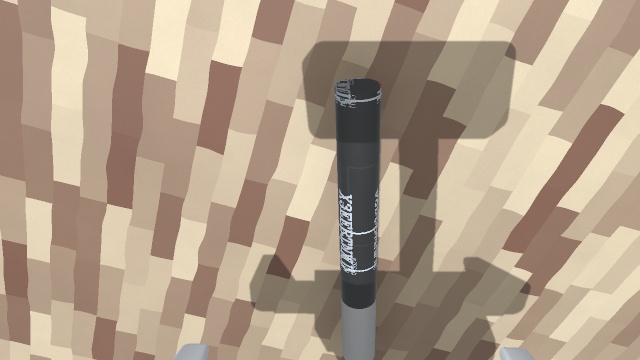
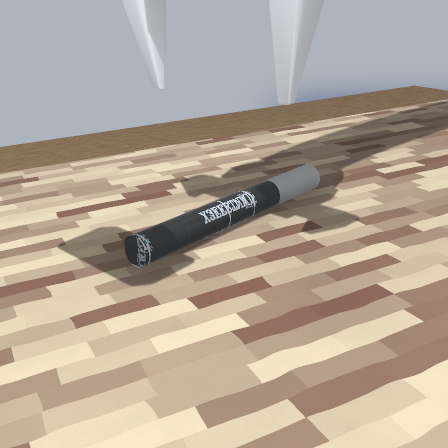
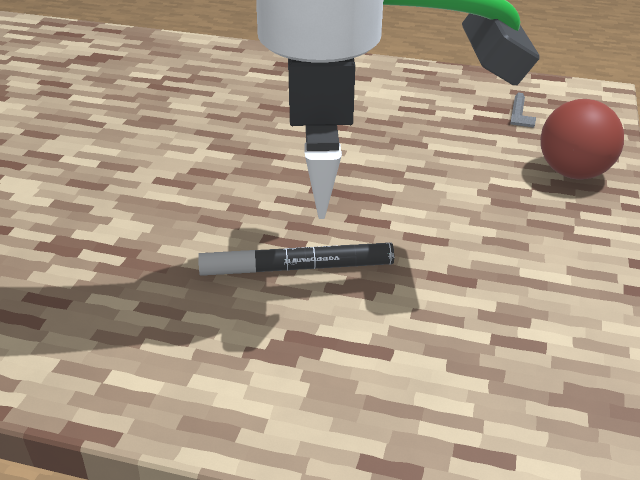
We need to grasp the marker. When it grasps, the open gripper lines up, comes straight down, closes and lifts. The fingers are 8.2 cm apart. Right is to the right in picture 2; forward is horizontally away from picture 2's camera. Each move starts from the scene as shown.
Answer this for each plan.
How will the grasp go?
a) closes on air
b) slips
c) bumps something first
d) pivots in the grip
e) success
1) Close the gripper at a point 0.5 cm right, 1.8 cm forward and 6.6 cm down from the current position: e
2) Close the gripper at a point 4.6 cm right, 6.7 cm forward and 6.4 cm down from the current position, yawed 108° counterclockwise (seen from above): c
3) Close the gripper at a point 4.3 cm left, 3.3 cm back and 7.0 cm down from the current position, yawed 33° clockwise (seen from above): b
